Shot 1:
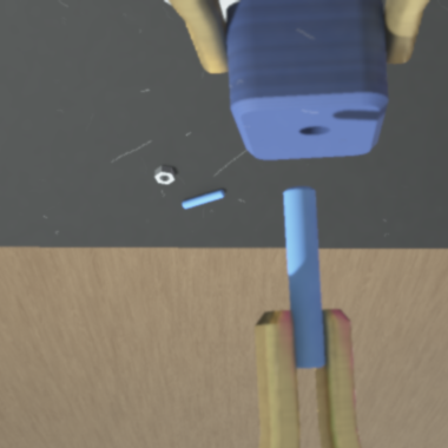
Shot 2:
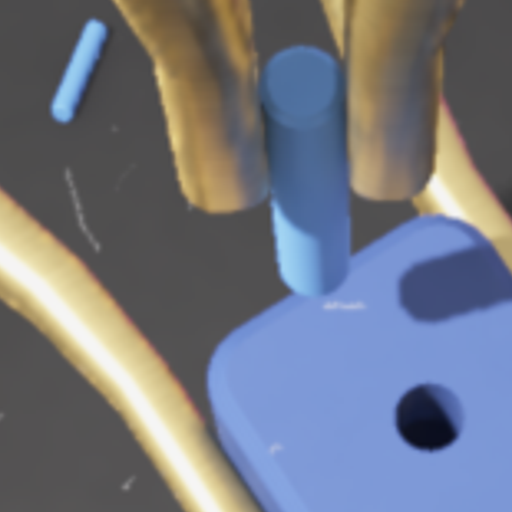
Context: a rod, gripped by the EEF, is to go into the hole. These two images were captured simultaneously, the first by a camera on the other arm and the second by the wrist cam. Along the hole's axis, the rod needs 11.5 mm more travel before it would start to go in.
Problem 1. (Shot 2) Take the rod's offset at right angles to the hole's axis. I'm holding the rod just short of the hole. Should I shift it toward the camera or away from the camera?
I should shift it toward the camera.
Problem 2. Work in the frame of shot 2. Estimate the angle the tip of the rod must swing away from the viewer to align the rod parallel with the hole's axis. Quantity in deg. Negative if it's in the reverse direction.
0
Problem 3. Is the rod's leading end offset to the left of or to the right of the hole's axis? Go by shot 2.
Left
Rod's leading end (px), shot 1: x=299, y=188
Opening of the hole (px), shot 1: x=314, y=130
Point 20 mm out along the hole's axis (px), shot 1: x=321, y=252
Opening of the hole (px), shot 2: x=429, y=417
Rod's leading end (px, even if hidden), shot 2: x=315, y=265
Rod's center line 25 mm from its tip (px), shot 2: x=303, y=99
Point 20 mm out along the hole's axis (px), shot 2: x=437, y=322
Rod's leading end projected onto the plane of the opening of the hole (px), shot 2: x=320, y=323
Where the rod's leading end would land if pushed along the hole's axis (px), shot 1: x=295, y=112
